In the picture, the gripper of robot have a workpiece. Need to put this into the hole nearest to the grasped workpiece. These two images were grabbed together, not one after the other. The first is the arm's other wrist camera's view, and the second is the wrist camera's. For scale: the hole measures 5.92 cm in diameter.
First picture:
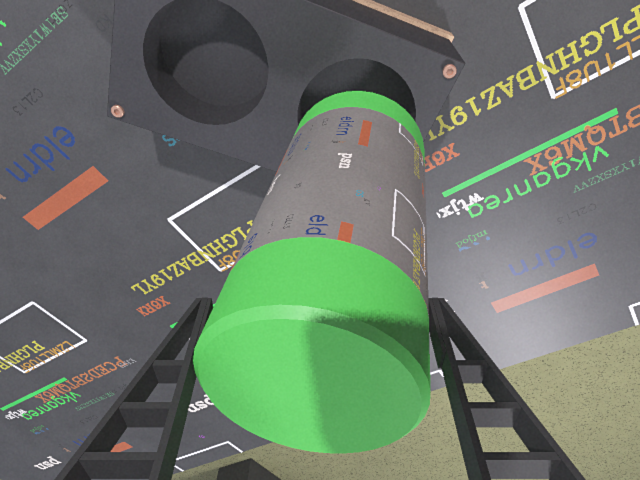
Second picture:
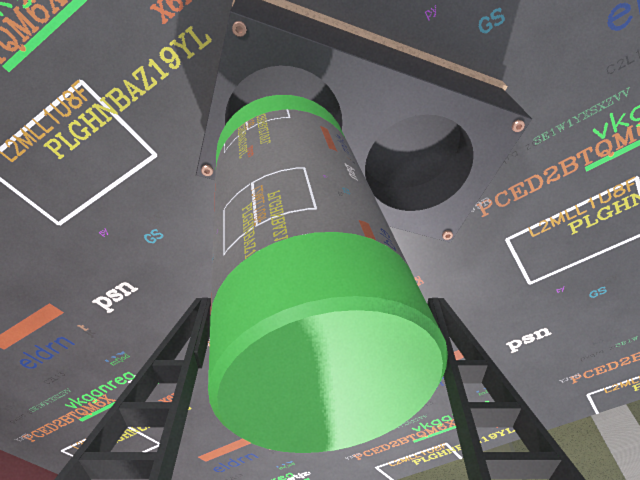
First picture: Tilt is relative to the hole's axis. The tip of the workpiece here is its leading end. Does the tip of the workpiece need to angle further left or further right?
Further left
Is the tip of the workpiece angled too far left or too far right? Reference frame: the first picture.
Too far right
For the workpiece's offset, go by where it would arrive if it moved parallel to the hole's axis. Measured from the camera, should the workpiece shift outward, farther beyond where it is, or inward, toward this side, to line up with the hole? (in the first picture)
Inward
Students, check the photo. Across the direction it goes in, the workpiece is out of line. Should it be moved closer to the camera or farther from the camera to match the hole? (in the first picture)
Closer
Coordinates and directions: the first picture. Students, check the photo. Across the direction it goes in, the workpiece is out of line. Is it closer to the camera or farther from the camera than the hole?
Farther
